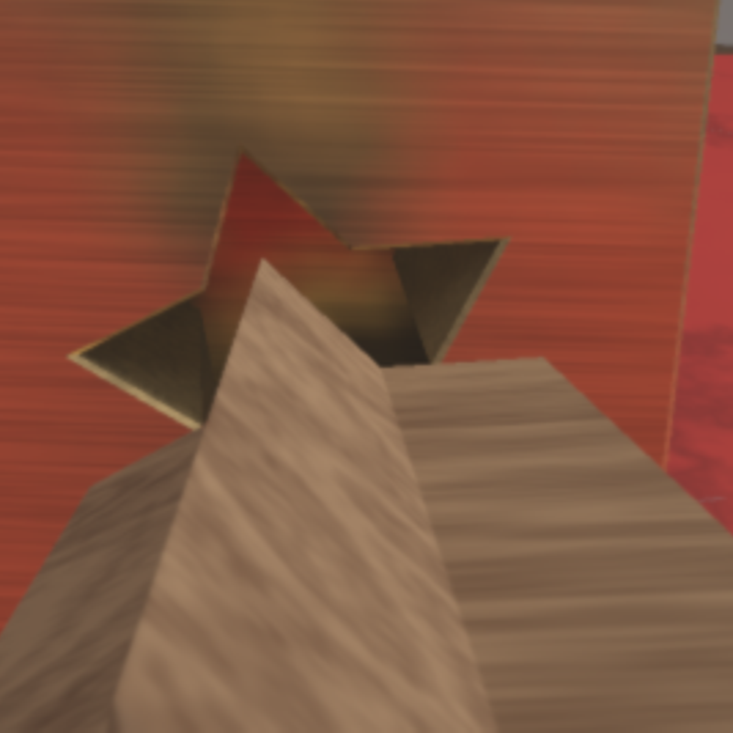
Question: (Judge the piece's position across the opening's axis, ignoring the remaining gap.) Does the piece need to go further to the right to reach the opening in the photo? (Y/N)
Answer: N
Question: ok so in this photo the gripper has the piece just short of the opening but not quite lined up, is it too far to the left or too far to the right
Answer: too far to the right
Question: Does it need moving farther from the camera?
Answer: Yes.
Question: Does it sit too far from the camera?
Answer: No.
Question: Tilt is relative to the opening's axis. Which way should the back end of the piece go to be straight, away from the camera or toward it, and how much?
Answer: Away from the camera, 17 degrees.
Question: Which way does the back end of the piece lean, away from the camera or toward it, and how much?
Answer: Toward the camera, 17 degrees.
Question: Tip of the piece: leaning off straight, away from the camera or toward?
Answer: Away
